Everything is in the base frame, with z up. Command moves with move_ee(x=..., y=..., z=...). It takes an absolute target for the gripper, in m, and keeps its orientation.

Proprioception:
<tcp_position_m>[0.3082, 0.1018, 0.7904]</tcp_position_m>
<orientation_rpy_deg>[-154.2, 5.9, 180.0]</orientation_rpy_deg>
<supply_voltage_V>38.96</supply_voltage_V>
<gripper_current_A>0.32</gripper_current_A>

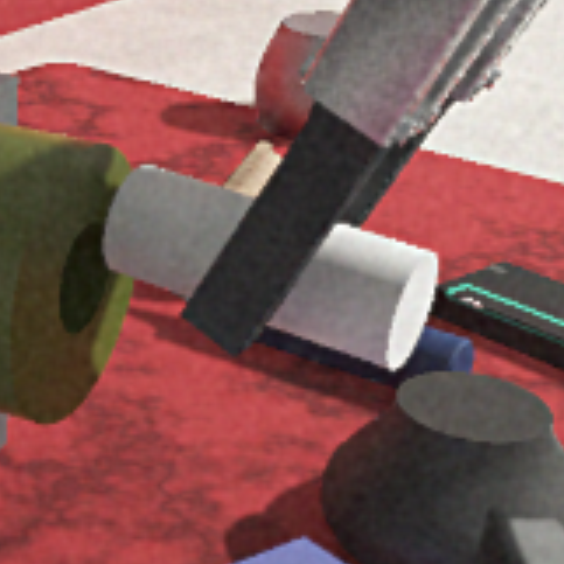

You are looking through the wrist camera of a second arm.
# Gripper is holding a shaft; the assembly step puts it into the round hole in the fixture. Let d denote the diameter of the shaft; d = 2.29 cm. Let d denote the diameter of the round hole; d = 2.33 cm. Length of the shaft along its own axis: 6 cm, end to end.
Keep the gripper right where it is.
move_ee(x=0.3082, y=0.1018, z=0.7904)
